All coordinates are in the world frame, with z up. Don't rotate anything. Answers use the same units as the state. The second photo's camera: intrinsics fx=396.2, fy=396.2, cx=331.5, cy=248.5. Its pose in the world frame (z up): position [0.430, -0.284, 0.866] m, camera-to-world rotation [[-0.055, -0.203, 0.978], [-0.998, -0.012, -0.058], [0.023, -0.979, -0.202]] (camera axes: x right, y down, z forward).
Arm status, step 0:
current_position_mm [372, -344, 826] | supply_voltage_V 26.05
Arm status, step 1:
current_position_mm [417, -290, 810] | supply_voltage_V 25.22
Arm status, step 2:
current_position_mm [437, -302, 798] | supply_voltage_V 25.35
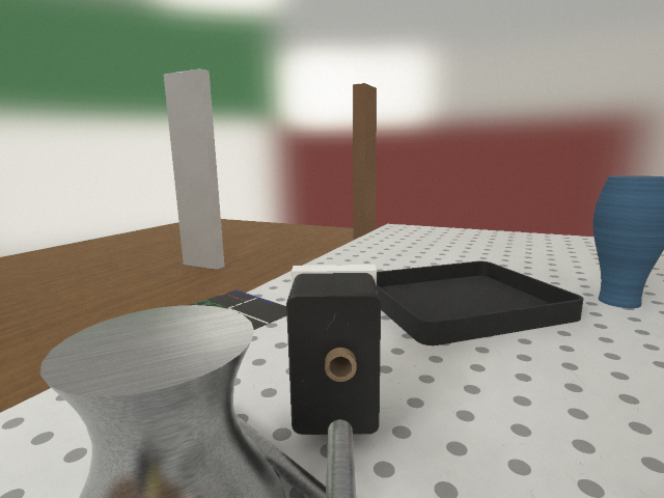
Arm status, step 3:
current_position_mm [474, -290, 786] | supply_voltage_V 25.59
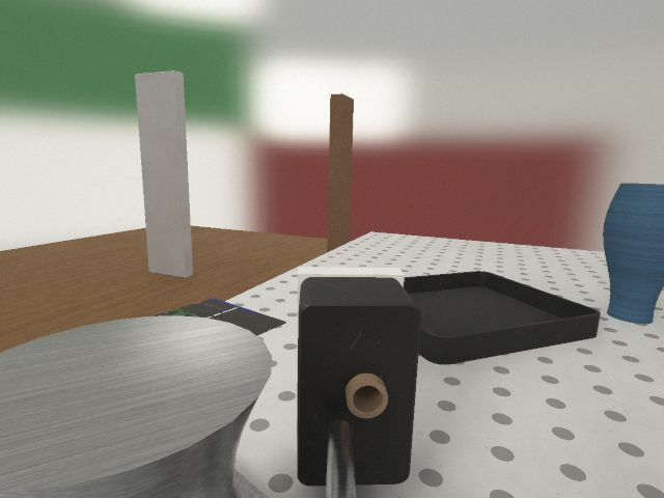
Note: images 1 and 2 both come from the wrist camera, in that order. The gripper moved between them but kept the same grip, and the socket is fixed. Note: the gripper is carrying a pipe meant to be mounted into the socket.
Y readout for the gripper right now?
-290 mm

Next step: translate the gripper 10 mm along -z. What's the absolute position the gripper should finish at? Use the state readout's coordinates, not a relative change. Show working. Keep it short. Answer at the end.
Now at [474, -290, 786]
Move by [0, 0, -10]
x: 474 + 0 = 474
y: -290 + 0 = -290
z: 786 - 10 = 776
Answer: [474, -290, 776]

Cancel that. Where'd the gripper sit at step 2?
[437, -302, 798]
